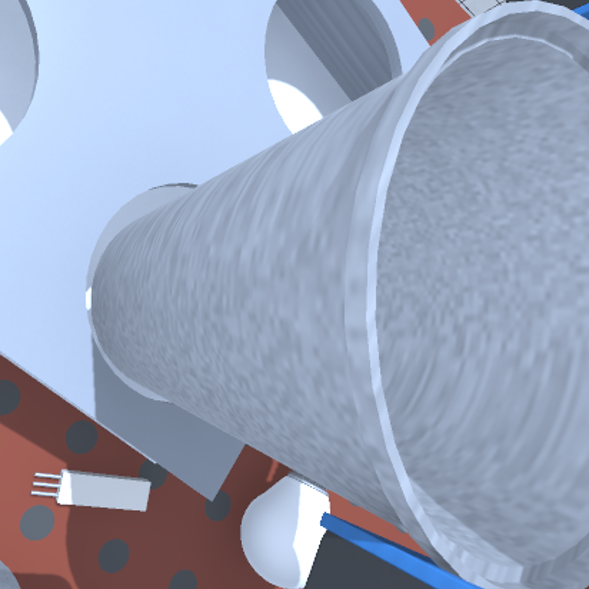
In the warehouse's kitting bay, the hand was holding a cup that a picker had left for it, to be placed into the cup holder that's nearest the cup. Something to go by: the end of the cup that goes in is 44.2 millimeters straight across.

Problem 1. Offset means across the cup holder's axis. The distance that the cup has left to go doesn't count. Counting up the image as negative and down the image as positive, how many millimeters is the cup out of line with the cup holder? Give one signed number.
+1.8 mm
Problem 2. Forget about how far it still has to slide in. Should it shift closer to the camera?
No
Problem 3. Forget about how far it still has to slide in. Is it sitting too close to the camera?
Yes
